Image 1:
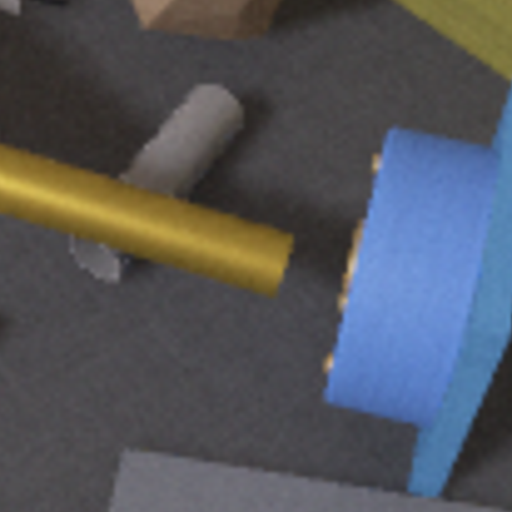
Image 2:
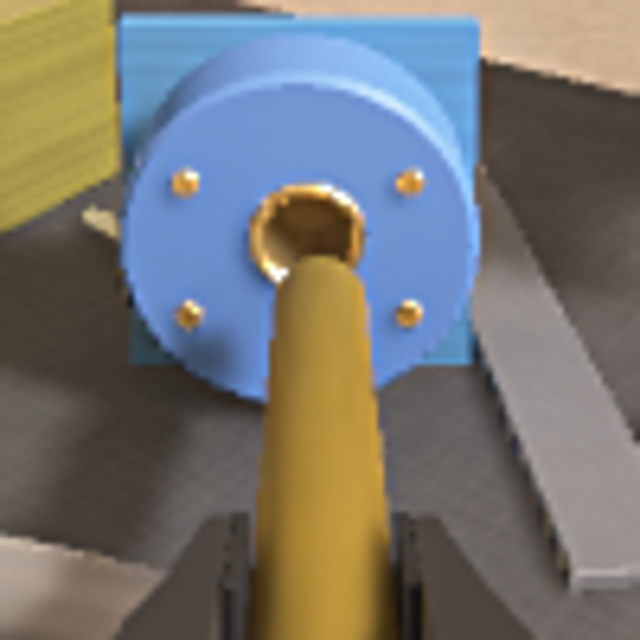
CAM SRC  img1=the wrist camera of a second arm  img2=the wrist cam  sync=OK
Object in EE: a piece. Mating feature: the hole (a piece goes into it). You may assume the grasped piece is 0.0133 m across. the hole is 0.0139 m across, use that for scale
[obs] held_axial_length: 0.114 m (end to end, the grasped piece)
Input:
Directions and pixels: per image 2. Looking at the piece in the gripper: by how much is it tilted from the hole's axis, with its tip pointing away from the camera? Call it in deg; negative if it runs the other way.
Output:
+7.4
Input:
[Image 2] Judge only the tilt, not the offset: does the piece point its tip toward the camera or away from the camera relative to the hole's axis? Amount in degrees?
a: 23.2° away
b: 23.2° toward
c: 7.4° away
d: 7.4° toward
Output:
c
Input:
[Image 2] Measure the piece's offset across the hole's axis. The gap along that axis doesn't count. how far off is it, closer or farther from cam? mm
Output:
farther, 3.5 mm
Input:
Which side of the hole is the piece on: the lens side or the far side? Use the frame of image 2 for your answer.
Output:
the far side
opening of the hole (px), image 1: (349, 263)
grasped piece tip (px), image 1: (283, 266)
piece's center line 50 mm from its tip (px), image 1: (44, 192)
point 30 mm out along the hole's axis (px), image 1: (201, 229)
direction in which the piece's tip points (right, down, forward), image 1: [0.95, 0.30, -0.02]
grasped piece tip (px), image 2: (319, 300)
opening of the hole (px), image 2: (307, 240)
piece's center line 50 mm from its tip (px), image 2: (321, 468)
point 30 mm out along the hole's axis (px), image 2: (305, 341)
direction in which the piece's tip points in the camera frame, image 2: [0.00, -0.14, 0.99]
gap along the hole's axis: 12.5 mm
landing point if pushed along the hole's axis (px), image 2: (319, 261)
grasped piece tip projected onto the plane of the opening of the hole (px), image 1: (345, 280)
